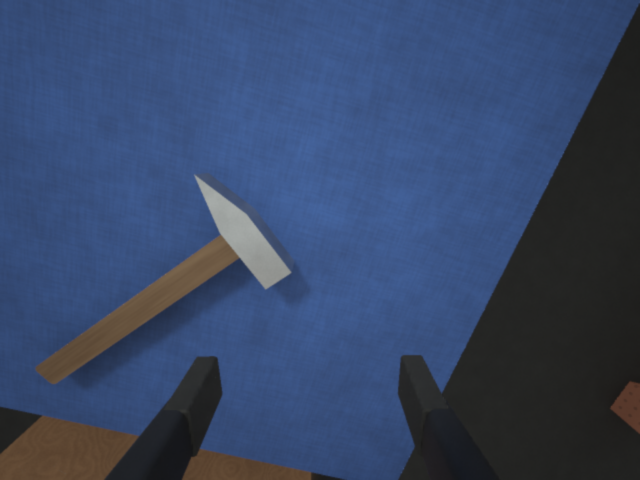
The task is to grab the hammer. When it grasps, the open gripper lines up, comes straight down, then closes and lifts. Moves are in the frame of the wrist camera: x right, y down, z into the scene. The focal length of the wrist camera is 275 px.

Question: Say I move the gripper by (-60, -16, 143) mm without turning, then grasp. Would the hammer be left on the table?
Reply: Yes

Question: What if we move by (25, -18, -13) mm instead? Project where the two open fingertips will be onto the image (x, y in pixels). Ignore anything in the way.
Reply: (285, 337) and (491, 335)

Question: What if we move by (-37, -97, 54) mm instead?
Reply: (189, 153) and (304, 151)

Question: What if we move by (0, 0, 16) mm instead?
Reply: (234, 356) and (387, 355)

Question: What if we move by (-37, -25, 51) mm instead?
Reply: (187, 284) and (304, 283)

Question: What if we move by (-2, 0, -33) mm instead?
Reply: (162, 443) and (429, 442)

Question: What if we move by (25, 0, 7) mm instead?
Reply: (292, 366) and (459, 365)

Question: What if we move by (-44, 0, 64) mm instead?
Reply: (185, 322) and (292, 321)
